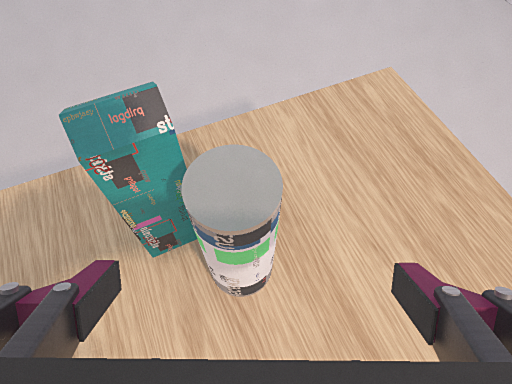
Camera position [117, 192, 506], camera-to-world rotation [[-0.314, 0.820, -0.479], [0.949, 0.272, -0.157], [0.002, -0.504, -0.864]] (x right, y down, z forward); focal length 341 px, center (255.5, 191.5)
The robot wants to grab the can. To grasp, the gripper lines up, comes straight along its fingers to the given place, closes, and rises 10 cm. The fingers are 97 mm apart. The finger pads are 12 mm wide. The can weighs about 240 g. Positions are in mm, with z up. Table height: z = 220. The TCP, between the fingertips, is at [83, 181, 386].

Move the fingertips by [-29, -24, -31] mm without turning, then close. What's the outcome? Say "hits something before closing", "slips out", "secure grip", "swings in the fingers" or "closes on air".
slips out

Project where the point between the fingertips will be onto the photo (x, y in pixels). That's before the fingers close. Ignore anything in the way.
[227, 224]

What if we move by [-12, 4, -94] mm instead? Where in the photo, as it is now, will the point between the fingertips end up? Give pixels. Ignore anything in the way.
[267, 305]

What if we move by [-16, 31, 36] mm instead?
[381, 218]

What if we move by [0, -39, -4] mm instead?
[160, 247]

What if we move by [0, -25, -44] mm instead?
[205, 286]
